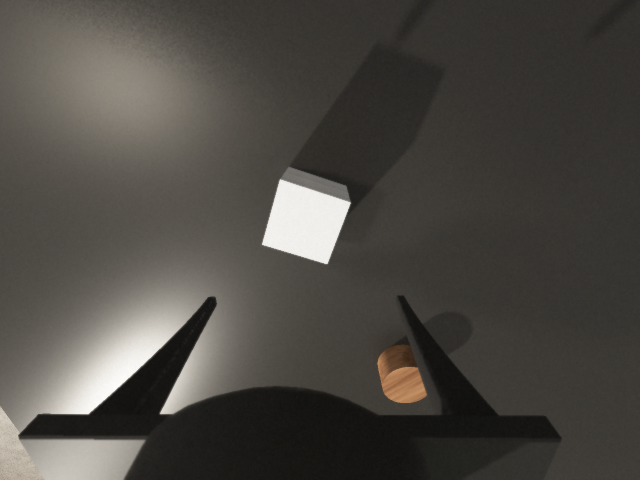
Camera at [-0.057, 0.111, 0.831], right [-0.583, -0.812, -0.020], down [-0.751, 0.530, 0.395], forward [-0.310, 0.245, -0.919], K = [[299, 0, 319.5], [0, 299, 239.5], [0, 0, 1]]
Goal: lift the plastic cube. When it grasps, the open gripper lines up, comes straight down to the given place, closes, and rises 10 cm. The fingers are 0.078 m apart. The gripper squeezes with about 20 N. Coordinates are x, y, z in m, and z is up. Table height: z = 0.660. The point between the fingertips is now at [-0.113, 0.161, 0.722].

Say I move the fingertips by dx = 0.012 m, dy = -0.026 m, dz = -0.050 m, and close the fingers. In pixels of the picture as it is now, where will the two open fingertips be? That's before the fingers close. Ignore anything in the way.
[265, 211] and [406, 208]

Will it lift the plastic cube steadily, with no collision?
Yes.

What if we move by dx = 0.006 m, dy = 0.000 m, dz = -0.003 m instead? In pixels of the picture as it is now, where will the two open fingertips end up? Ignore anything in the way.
[208, 286] and [387, 285]

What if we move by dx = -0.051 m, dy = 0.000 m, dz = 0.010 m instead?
[286, 389] and [457, 389]

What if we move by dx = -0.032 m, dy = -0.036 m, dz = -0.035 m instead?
[325, 272] and [469, 271]

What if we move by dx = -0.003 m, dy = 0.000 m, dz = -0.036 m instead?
[242, 266] and [384, 264]

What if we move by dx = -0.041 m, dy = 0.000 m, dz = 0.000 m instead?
[275, 359] and [440, 359]
